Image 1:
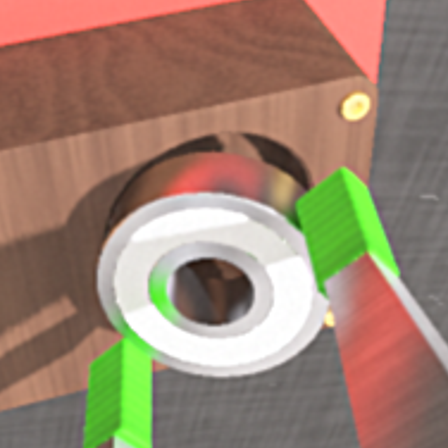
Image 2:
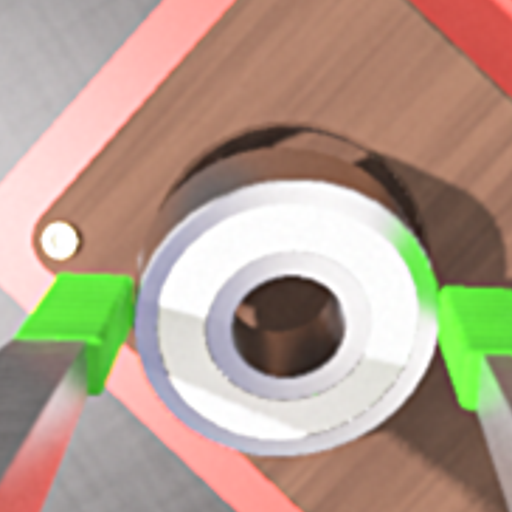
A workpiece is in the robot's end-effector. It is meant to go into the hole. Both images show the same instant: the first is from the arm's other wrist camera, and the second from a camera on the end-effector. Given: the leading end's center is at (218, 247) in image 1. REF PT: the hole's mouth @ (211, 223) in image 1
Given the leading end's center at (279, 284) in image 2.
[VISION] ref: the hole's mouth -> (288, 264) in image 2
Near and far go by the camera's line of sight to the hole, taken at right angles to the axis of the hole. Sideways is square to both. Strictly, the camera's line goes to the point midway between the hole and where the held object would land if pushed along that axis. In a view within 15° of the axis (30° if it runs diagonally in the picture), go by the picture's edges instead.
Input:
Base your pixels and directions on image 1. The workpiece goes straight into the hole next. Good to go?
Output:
No. Swing the workpiece's rear end 19° to the right and 14° away from the viewer, pivoting on its leading end. Move the workpiece 0.7 mm to the right and 2.4 mm away from the viewer. Then slide it straight in.

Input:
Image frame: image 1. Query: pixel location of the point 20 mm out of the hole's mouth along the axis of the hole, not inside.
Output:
(243, 292)

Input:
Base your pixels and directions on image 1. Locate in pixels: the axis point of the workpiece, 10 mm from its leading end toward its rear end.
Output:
(213, 279)

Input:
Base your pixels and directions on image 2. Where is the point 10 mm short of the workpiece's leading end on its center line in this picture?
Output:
(286, 314)

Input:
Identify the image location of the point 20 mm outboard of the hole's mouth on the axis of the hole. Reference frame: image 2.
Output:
(274, 272)

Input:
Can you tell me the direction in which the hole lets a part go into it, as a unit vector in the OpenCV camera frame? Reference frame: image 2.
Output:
[0.07, -0.07, 1.00]

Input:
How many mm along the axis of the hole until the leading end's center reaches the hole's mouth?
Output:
9.0 mm

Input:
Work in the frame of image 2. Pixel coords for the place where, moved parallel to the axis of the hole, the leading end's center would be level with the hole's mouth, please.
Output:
(285, 279)

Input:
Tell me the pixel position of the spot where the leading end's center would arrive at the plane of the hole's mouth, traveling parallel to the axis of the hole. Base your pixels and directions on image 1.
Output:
(204, 217)

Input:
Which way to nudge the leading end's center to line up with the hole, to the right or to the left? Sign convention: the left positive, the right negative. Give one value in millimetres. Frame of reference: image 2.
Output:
-0.4
